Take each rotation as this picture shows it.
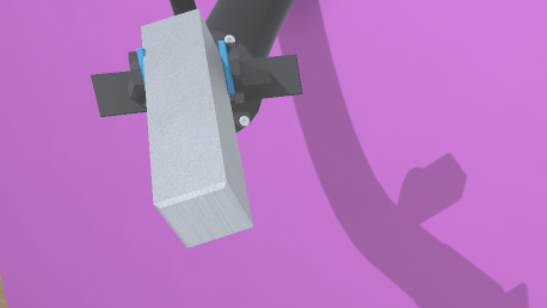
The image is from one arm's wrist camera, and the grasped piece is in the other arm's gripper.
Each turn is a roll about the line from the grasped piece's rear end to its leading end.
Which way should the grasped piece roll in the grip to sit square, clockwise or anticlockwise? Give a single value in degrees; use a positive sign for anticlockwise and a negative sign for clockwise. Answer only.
-13
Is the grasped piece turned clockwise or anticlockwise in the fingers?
anticlockwise
